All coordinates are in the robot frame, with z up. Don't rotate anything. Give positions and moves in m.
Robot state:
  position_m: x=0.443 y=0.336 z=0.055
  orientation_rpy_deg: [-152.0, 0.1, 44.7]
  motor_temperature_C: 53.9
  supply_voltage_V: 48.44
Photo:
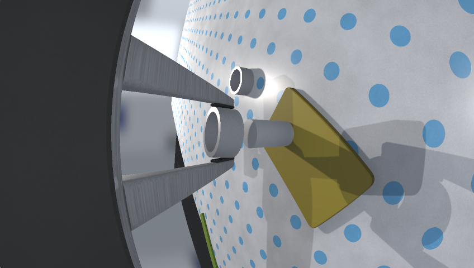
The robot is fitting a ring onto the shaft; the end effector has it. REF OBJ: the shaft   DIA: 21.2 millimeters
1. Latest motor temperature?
53.9 C
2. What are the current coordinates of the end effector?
x=0.443 y=0.336 z=0.055
